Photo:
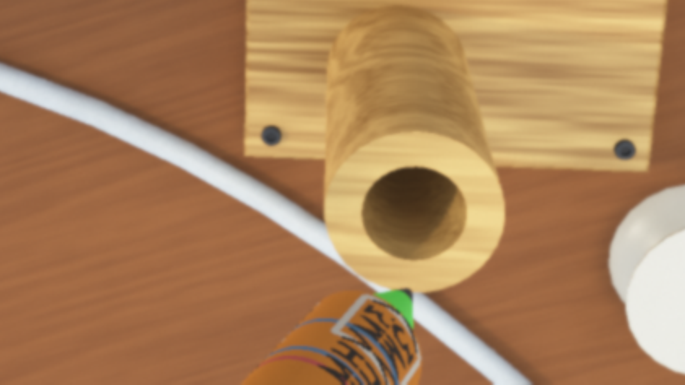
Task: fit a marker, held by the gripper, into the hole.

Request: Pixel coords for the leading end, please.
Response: (407, 293)

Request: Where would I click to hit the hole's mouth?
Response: (414, 213)

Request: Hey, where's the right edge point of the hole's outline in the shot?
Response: (467, 209)

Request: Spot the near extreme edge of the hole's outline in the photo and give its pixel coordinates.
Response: (409, 166)

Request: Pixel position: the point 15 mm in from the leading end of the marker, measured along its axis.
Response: (372, 337)

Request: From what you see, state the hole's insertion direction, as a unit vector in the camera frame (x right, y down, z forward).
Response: [0.06, -0.28, 0.96]

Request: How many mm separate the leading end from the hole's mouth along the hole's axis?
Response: 23.8 mm

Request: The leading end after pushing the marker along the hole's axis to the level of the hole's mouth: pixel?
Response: (399, 208)

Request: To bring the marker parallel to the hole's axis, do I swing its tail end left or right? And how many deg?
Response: right, 19.4°

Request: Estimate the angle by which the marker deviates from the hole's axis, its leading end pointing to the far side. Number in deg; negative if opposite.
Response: 11.4

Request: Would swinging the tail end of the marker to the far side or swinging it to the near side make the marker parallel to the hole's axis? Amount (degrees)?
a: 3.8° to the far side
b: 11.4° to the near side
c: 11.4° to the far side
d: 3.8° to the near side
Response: c

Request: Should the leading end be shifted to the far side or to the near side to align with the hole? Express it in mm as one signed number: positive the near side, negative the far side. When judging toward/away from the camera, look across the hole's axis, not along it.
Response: -1.1

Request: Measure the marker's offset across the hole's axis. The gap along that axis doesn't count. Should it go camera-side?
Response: No.
